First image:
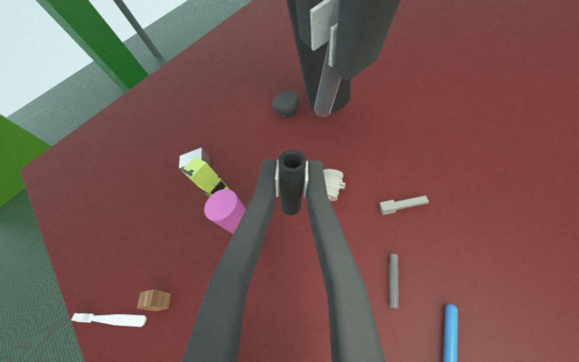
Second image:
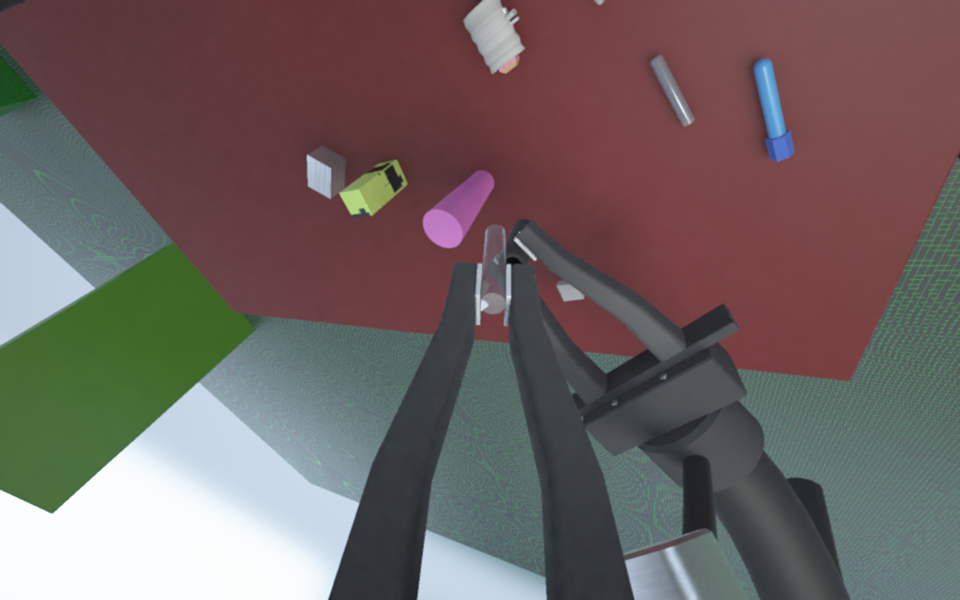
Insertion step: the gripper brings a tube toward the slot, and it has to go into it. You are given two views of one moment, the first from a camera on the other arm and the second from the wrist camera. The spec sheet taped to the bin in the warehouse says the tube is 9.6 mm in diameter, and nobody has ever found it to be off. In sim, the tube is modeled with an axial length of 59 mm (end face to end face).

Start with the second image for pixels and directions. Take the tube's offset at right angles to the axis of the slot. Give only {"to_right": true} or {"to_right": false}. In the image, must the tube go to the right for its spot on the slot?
{"to_right": true}

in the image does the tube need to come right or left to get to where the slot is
right

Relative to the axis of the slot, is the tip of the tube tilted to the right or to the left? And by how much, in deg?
11° left

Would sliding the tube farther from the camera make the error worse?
No

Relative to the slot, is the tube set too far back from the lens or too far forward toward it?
Too far forward toward the lens, 23.3 mm.

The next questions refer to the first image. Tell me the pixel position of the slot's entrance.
(292, 159)

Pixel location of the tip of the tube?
(322, 111)

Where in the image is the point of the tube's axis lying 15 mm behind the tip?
(327, 91)

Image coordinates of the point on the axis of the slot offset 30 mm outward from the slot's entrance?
(294, 119)

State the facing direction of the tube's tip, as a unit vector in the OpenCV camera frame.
[-0.05, 0.40, 0.91]

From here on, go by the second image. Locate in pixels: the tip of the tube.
(495, 232)

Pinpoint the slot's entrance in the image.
(512, 267)

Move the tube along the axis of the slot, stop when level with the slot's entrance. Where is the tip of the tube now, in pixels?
(501, 220)

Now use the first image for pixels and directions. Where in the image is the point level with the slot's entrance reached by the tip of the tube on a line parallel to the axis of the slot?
(318, 133)

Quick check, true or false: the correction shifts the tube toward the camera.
True
